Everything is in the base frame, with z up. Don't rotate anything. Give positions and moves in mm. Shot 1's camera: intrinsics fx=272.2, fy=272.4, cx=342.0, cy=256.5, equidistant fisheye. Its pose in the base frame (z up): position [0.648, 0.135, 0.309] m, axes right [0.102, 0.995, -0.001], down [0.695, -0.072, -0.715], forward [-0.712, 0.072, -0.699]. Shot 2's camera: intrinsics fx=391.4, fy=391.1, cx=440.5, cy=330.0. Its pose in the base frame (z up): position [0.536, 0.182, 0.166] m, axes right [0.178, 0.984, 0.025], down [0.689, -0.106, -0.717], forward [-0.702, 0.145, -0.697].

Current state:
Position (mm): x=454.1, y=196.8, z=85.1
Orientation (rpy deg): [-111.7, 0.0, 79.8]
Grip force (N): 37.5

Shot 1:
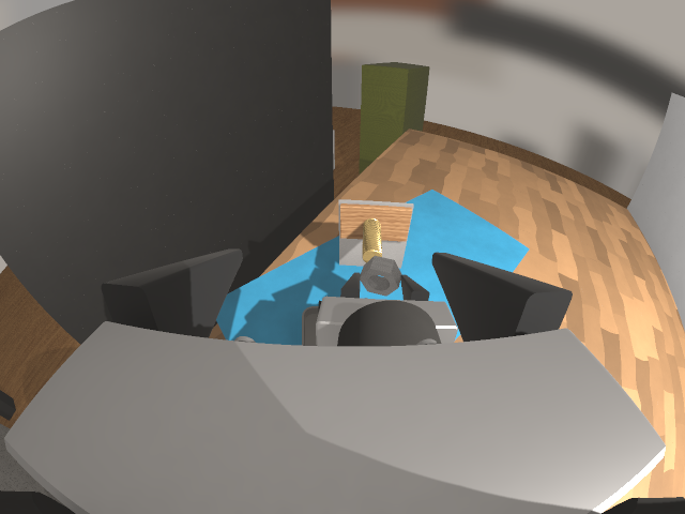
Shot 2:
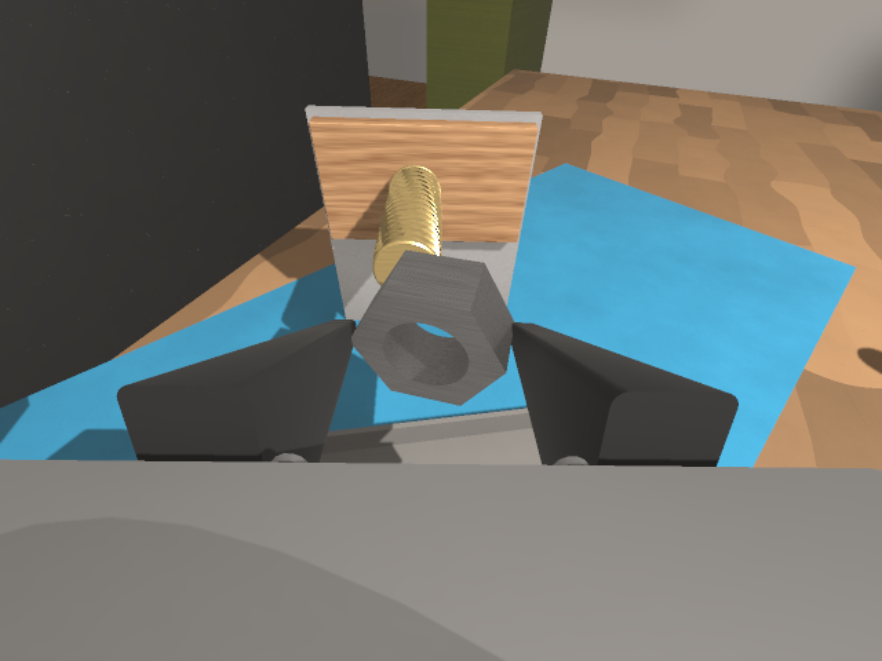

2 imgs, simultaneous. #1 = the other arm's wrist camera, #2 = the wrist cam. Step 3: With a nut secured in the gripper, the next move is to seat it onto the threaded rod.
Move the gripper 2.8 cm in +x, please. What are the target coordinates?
x=482.1, y=196.8, z=85.1
